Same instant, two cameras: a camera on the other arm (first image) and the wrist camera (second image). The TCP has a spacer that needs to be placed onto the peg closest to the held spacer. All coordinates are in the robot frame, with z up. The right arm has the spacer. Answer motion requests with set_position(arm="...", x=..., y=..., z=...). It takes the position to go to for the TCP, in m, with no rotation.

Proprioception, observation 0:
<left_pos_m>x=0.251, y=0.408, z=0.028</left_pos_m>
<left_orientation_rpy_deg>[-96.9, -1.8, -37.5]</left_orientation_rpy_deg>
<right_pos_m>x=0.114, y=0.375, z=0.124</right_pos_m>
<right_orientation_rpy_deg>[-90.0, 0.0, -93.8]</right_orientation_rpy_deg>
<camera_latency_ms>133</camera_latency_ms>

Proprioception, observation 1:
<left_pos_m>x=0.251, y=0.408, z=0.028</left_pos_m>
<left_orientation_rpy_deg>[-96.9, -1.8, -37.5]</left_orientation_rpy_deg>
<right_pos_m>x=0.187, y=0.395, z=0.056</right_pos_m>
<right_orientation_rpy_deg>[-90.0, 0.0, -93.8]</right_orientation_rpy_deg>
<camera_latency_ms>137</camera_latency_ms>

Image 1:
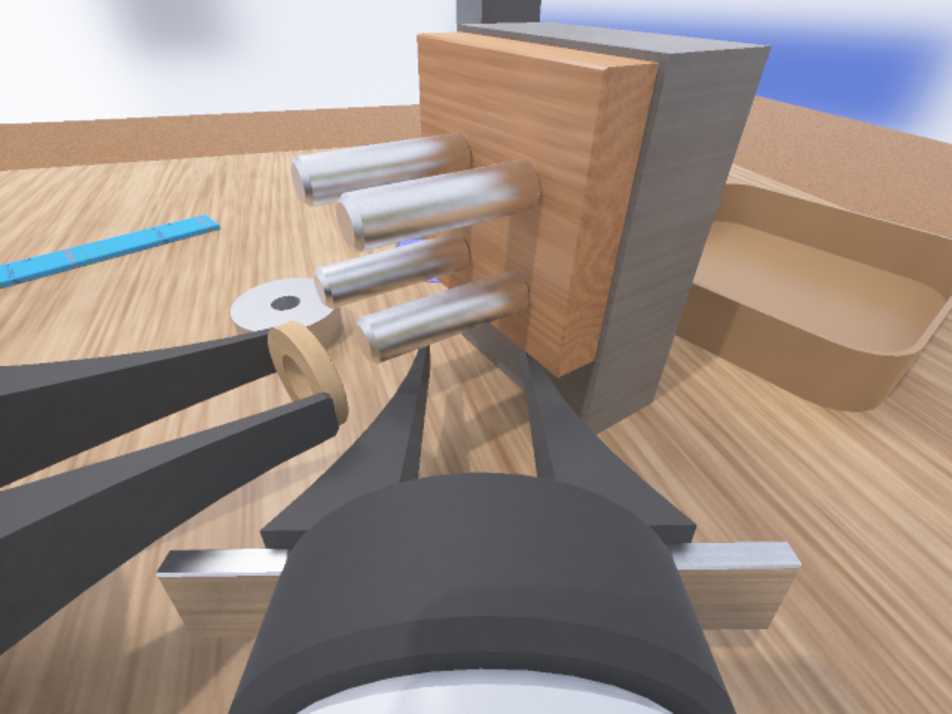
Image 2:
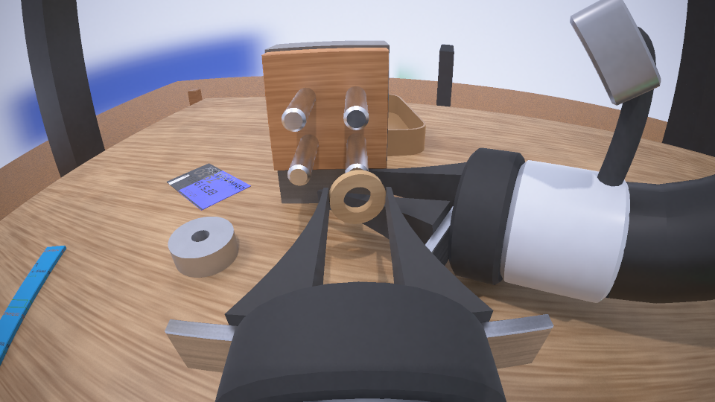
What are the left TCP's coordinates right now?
x=0.251, y=0.408, z=0.028
